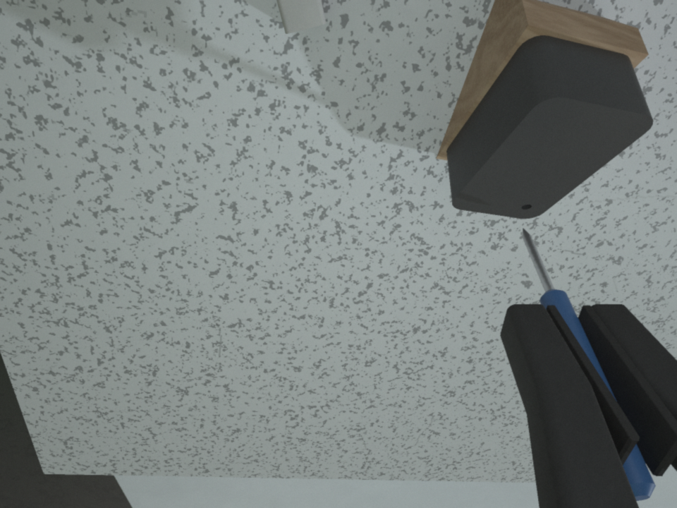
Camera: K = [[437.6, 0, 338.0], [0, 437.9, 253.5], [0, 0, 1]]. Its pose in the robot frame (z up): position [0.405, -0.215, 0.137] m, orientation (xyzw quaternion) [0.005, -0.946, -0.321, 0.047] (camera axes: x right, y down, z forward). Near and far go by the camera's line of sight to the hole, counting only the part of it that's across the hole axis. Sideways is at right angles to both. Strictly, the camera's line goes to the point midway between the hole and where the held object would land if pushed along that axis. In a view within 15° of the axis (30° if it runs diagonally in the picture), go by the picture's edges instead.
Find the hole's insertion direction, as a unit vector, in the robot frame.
[-0.08, -0.45, -0.89]
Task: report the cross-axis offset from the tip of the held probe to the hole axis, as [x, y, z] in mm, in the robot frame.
[-1.2, -1.9, 1.1]
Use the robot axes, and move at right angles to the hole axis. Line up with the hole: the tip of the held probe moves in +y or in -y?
-y
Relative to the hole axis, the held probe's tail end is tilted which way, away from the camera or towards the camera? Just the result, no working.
Towards
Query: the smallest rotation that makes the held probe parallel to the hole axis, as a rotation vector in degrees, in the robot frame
[-18, 0, 1]
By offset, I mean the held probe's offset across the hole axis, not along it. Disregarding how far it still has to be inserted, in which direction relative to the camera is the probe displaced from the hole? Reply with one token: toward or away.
away
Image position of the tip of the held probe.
(523,228)
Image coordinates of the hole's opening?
(526,207)
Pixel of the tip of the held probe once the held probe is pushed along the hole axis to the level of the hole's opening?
(519,210)
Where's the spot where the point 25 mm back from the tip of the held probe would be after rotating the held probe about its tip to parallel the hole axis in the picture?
(537,303)
